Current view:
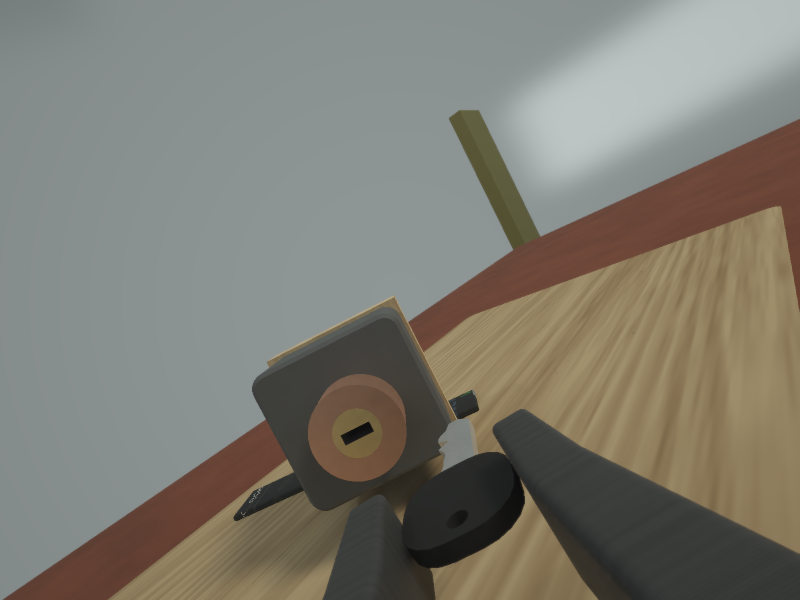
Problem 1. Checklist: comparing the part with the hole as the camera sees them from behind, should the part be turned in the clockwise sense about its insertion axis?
Yes
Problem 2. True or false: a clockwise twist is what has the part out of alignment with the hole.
False
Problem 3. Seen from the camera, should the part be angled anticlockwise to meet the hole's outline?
No
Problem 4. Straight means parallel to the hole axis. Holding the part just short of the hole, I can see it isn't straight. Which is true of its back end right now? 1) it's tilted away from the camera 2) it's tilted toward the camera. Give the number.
1
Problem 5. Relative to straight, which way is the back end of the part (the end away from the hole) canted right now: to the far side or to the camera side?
Far side
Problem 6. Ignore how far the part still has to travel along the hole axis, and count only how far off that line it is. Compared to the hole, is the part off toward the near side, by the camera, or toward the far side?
Toward the near side, 7 mm.
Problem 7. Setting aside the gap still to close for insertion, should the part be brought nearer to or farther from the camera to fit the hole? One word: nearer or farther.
farther
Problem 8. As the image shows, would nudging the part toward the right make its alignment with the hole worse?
Yes
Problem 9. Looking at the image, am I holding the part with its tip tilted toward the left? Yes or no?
No
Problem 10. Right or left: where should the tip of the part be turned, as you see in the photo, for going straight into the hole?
left
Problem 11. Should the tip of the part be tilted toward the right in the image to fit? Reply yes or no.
no
